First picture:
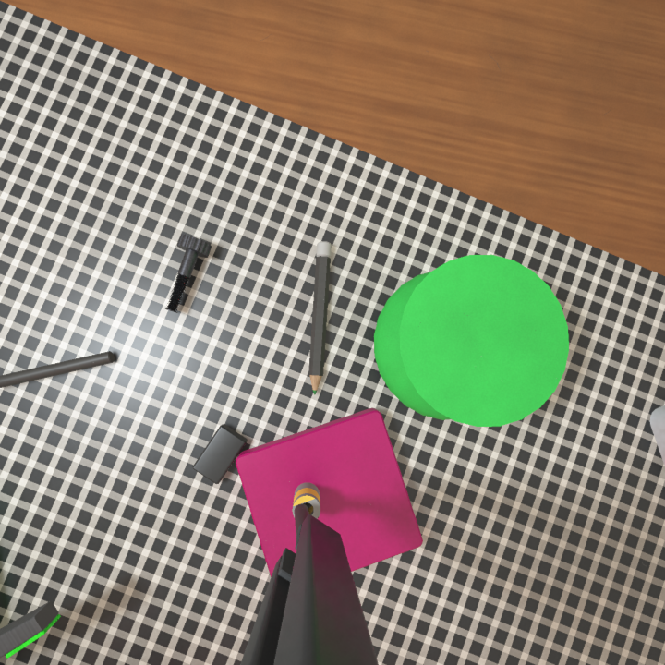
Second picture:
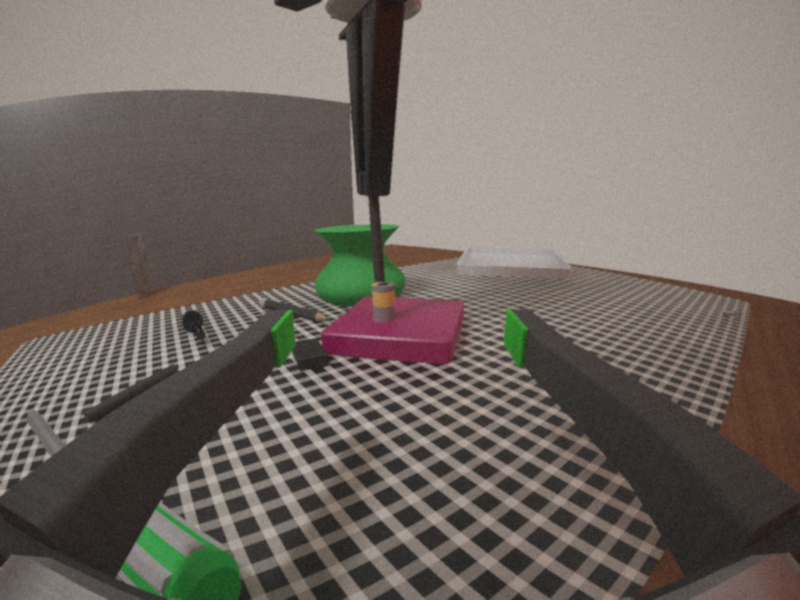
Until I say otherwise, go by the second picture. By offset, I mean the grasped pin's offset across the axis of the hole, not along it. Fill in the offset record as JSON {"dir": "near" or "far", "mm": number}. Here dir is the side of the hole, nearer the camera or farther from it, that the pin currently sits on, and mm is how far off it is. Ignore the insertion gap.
{"dir": "near", "mm": 1.9}
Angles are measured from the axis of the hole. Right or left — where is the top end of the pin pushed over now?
It is pushed over to the left.
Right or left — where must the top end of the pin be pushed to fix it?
It must be pushed to the right.
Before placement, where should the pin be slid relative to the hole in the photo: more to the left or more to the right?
It should be slid more to the right.
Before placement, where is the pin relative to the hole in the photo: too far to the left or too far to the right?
It's too far to the left.
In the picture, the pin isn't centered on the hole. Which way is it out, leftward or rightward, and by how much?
Leftward, 1.9 mm
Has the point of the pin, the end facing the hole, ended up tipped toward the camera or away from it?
Toward the camera
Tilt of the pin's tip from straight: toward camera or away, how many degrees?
Toward, 6°
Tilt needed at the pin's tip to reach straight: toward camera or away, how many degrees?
Away, 6°
